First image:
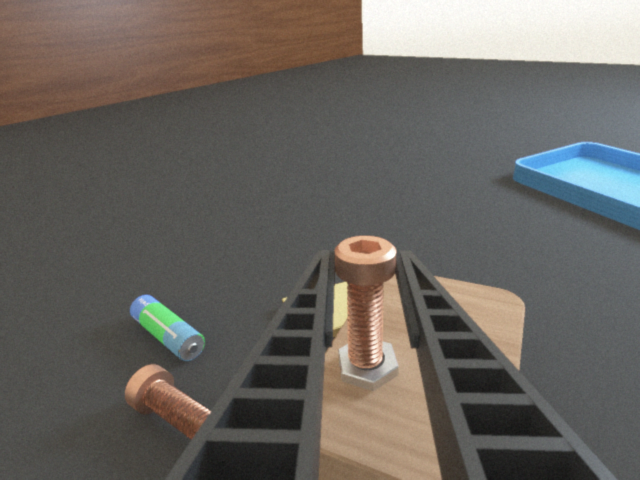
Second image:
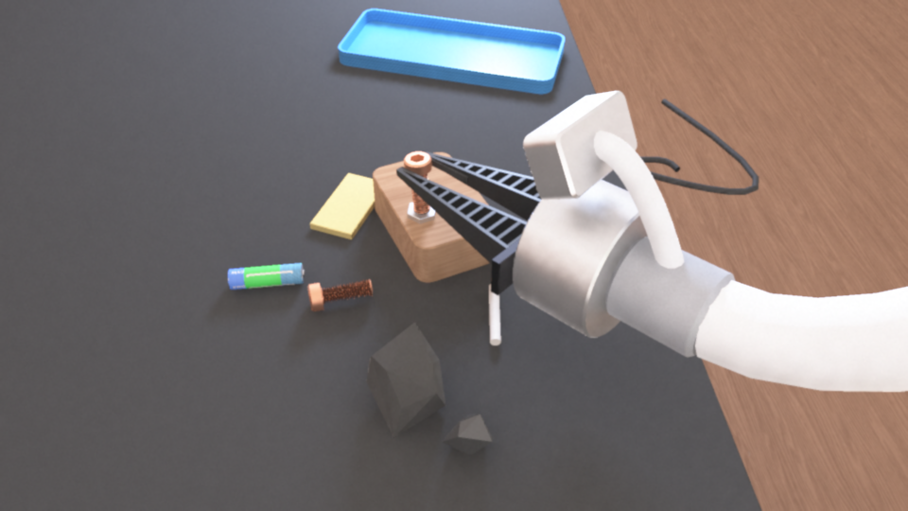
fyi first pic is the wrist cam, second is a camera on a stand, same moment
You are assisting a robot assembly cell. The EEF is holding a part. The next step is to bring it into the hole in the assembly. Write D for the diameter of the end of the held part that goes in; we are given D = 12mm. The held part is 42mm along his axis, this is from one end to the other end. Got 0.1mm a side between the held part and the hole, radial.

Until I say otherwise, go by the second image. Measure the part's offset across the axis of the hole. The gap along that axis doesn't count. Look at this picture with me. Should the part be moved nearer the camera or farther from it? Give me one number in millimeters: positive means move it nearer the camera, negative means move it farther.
-1.1 mm
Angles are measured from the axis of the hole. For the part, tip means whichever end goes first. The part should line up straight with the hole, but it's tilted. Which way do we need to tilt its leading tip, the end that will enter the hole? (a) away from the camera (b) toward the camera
a
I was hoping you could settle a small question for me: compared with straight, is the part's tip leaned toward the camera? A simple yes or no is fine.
Yes
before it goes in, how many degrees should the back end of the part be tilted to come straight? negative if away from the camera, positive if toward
+5°
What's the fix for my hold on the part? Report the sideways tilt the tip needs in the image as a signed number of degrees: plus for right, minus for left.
-3°
